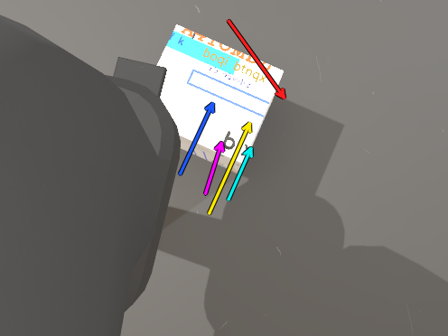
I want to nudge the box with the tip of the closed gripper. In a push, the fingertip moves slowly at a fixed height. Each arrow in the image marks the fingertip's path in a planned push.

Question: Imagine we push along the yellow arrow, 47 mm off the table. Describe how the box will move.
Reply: It slides, and turns counterclockwise by about 35° (seen from above).
